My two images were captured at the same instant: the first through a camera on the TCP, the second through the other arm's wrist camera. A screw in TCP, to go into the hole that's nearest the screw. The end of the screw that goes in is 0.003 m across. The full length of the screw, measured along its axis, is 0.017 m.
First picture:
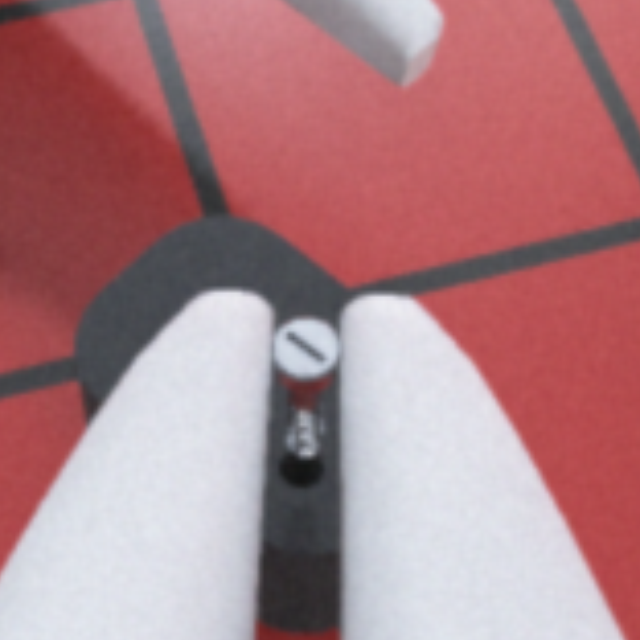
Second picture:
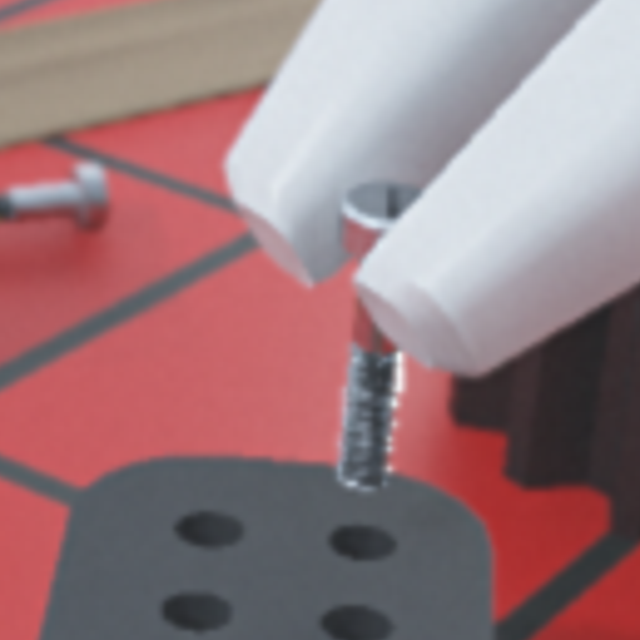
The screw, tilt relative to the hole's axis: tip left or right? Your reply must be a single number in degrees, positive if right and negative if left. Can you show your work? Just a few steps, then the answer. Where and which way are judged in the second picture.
Tip at (362, 477)
10 mm back along its center line: (379, 323)
If it were straight, that would be at (376, 320)
The difference has a component of 3.3 px right
At about 18.06 px/mm, that's 3.3 / 18.06 = 0.2 mm
Its tail end leans asin(0.2 / 10) = 1° that way, so its tip points left
Answer: -1
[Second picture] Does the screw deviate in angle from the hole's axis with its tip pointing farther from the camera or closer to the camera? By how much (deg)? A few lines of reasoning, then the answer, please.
If it were straight, the screw would be seen about 60° from end-on
It's seen about 59° from end-on
Its tail end leans 60 - 59 = 1° closer to the camera, so its tip points farther from the camera
Answer: 1 degree farther
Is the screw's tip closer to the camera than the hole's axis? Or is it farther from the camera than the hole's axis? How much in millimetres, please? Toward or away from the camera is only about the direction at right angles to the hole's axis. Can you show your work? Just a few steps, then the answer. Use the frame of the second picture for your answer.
The second picture: tip at (362, 477), hole at (361, 542)
The first picture: tip at (303, 442), hole at (301, 468)
Let g be the gap along the axis, d the offset away from the second picture's camera, and s the offset to the right in the second picture
s ≈ -0.3 mm
In the second picture it looks 3.7 mm out along the axis: 0.86 g + 0.52 d = 3.7
In the first picture it looks 2.3 mm out along the axis: 0.42 g - 0.56 d - 0.72 s = 2.3
Solving: g = 4.5 mm, d = -0.3 mm
Answer: 0.3 mm closer
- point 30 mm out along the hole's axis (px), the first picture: (317, 300)
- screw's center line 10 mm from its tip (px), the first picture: (305, 390)
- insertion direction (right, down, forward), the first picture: [-0.03, 0.47, 0.88]
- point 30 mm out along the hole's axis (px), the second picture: (407, 53)
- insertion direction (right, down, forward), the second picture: [-0.10, 0.83, 0.55]
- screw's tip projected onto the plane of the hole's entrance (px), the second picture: (355, 544)
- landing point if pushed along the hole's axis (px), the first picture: (301, 463)
